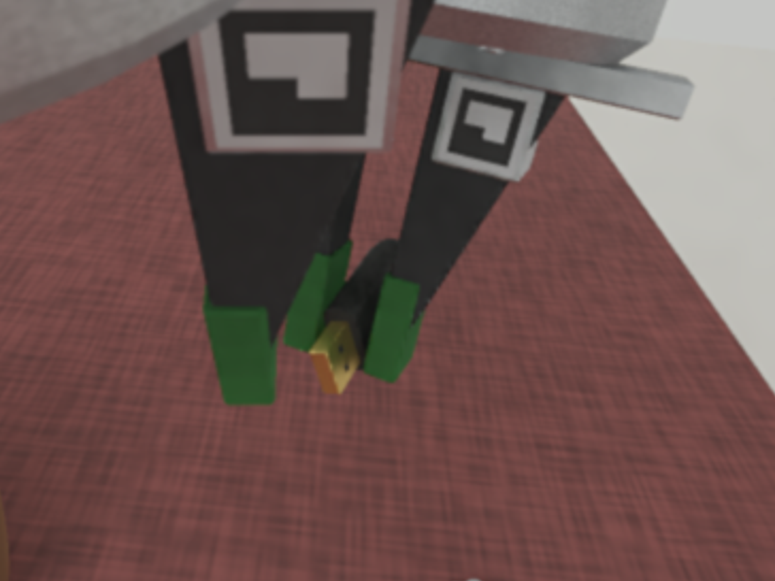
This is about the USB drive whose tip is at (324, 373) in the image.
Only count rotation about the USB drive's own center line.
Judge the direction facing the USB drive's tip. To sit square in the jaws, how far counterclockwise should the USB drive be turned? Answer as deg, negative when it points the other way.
-21
